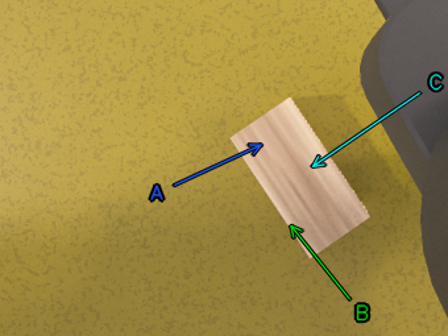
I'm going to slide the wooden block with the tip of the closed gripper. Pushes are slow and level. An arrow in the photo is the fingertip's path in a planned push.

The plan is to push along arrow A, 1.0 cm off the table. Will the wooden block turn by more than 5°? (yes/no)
yes
